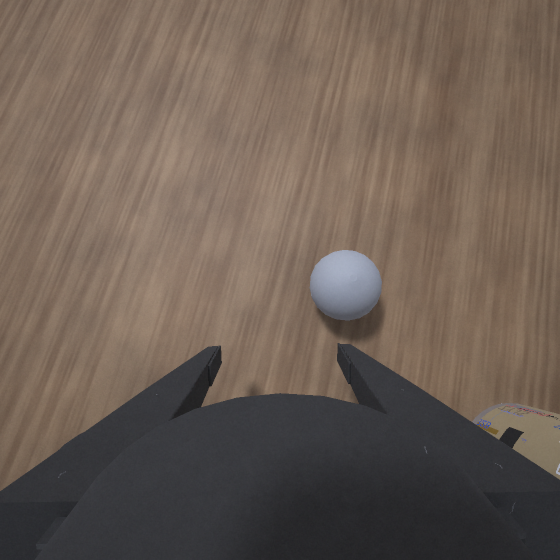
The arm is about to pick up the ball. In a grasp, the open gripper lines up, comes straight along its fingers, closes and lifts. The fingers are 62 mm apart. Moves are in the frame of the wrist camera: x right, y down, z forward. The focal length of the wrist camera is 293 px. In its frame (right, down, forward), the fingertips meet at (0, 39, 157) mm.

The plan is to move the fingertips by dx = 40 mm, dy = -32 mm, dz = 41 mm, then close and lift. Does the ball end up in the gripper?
Yes

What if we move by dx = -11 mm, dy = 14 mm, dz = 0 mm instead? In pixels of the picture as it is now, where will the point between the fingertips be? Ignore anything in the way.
(257, 379)

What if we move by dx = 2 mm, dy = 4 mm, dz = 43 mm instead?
(282, 342)

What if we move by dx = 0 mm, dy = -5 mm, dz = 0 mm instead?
(279, 344)

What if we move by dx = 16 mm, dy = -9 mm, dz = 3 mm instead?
(308, 334)
